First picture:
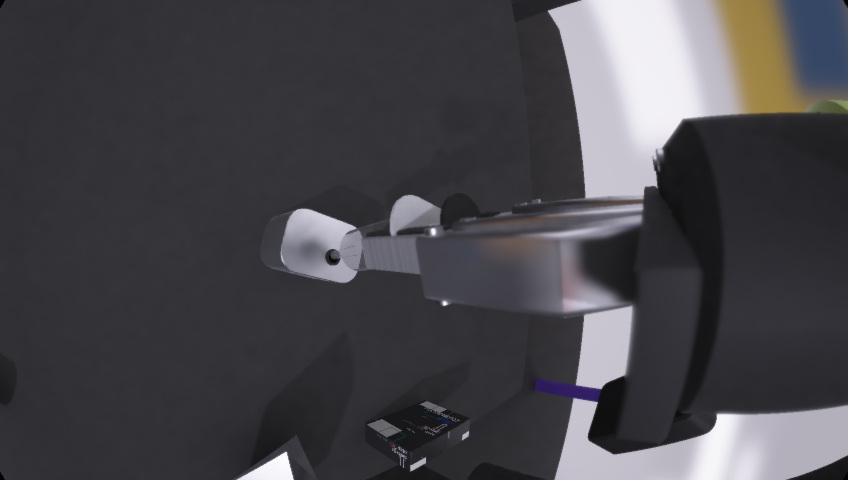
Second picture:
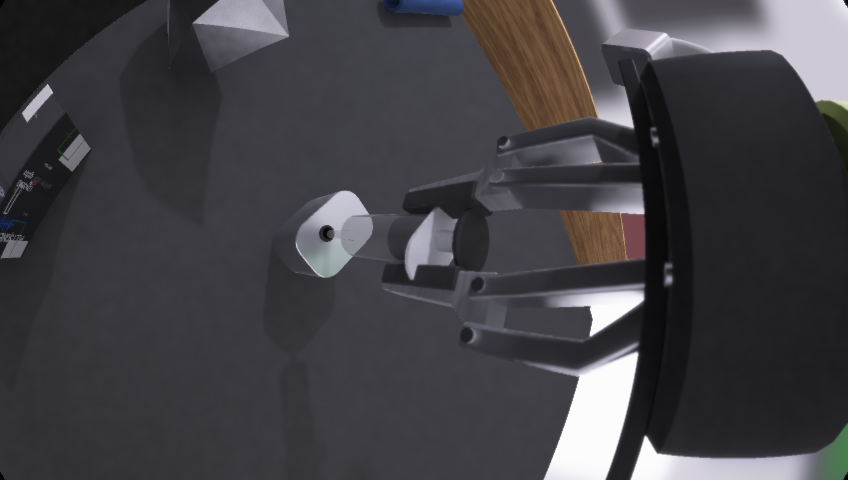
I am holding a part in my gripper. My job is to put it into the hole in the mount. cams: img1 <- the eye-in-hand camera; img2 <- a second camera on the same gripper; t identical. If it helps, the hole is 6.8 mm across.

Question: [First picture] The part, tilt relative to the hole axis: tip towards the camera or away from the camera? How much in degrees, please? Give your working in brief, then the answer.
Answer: If it were straight, the part would be seen about 30° from end-on
It's seen about 31° from end-on
Its tail end leans 31 - 30 = 1° away from the camera, so its tip points towards the camera
Answer: towards, 1°
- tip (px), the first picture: (333, 255)
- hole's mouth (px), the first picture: (333, 257)
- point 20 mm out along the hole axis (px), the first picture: (352, 258)
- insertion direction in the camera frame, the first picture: [-0.73, 0.03, 0.68]
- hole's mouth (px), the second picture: (327, 233)
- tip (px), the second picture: (330, 234)
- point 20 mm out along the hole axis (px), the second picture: (346, 231)
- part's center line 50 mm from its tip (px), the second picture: (392, 237)
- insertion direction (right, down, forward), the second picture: [-0.73, 0.03, 0.68]
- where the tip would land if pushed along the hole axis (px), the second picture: (329, 234)
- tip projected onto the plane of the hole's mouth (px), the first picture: (333, 255)

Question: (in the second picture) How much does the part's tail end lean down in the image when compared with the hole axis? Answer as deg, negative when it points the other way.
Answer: +5

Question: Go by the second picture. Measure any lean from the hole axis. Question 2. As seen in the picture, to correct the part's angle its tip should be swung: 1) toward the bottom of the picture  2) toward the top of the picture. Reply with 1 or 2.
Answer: 1
